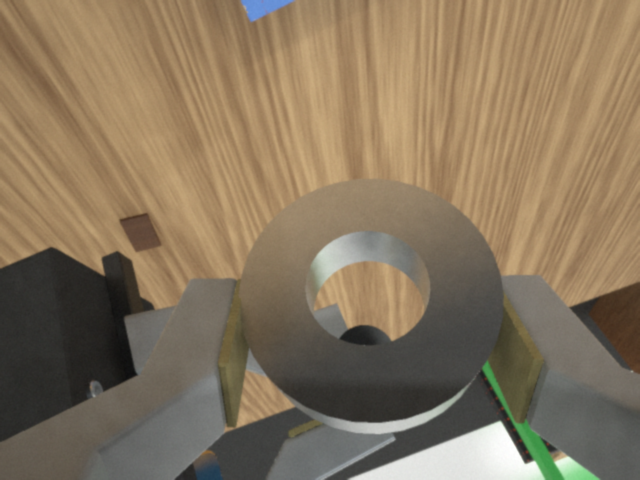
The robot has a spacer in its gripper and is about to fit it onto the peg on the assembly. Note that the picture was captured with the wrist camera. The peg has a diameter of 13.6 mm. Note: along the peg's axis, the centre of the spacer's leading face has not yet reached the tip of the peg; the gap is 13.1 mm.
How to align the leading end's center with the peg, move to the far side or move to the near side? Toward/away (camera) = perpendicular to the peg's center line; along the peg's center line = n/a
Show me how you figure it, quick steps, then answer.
Leading end at (368, 310), peg at (365, 354)
Gap along the axis ≈ 13.1 mm
Pushed straight on, it lands at (363, 328)
Its miss has a component of 24.4 px to the far side
Scale that way ≈ 4.37 px/mm
Offset = 24.4 / 4.37 = 5.6 mm
Answer: Near side
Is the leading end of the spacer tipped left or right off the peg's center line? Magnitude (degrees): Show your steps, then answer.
Leading end at (368, 310)
10 mm back along its center line: (367, 290)
If it were straight, that would be at (373, 293)
The difference has a component of 6.5 px left
At about 5.49 px/mm, that's 6.5 / 5.49 = 1.2 mm
Its rear end leans asin(1.2 / 10) = 7° that way, so its leading end points right
Answer: Right, 7°
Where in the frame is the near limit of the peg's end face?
(355, 384)
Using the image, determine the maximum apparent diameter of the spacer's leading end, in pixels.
234 px
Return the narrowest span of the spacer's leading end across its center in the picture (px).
220 px
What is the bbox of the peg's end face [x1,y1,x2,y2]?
[334, 324, 396, 386]
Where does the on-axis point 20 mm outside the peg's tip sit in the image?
(374, 329)
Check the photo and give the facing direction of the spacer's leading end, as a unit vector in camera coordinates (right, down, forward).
[0.11, 0.49, 0.87]
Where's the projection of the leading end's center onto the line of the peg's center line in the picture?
(370, 339)
